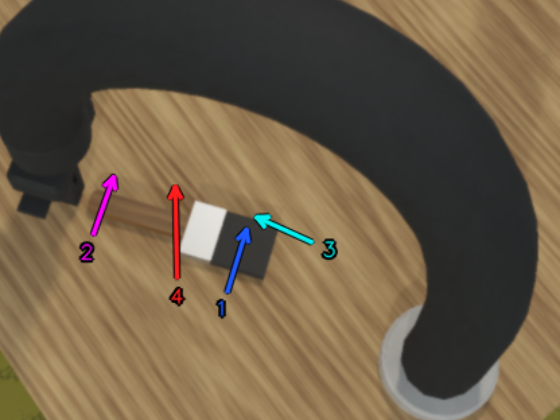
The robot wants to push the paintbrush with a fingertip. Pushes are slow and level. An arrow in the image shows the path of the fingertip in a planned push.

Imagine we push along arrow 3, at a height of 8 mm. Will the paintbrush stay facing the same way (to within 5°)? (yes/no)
no
